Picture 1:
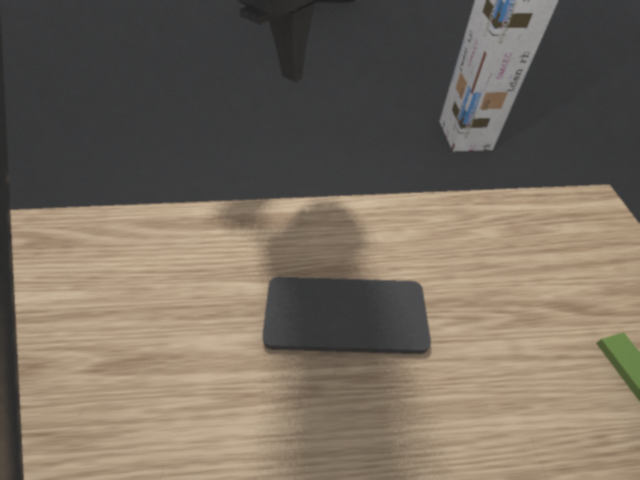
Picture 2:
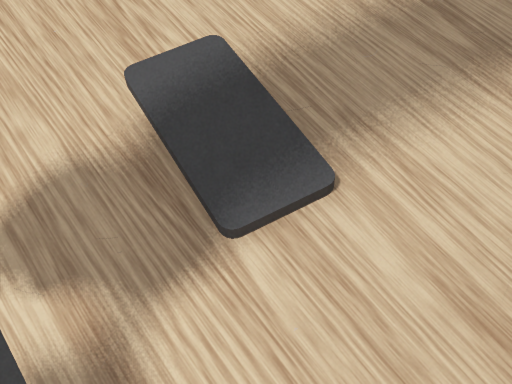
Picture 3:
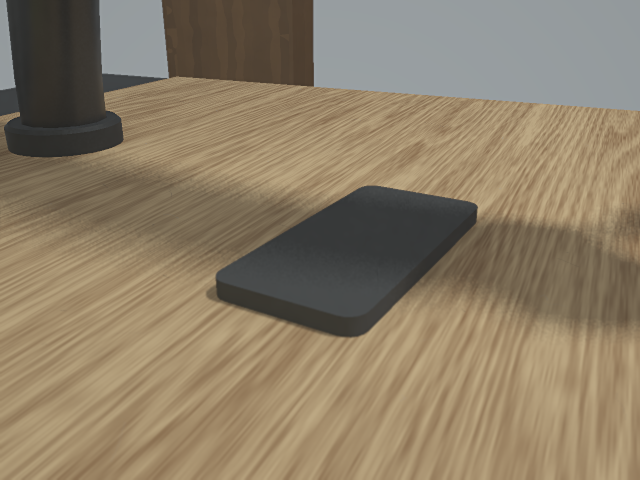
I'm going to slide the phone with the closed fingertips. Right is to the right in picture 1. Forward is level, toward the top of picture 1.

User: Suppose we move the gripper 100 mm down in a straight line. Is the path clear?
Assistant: Yes
